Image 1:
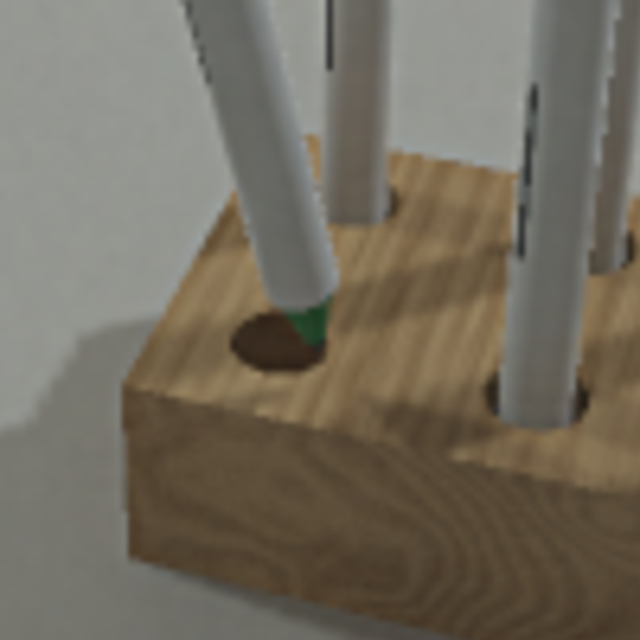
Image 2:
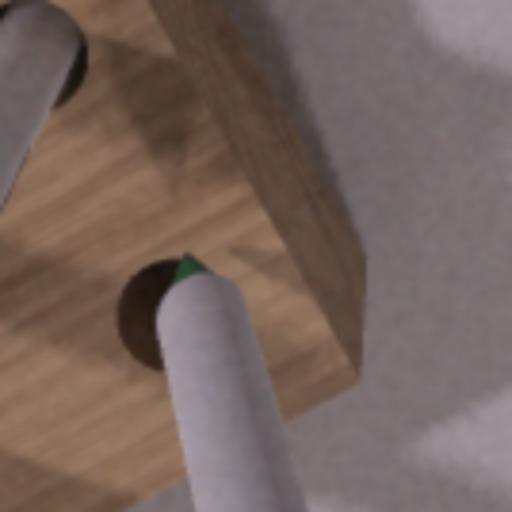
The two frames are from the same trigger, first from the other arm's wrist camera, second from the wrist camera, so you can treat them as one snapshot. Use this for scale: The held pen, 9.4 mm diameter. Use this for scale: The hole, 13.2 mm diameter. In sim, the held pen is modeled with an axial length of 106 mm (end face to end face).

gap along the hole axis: 4.6 mm
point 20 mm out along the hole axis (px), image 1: (282, 218)
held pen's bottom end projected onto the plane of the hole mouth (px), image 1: (319, 381)
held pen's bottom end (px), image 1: (320, 353)
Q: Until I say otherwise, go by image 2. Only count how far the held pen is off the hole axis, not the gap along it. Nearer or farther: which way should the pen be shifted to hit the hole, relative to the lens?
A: Farther
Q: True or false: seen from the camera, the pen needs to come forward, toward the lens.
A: False
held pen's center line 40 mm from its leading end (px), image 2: (241, 470)
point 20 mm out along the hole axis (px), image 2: (151, 410)
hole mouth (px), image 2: (175, 316)
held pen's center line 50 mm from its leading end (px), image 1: (240, 52)
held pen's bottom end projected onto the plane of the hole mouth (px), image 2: (191, 237)
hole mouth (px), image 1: (281, 342)
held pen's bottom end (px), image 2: (187, 256)
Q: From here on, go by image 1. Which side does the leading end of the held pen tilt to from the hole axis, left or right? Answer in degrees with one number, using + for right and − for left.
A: 11
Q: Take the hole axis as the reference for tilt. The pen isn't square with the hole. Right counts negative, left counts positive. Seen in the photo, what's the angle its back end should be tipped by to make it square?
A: -11°
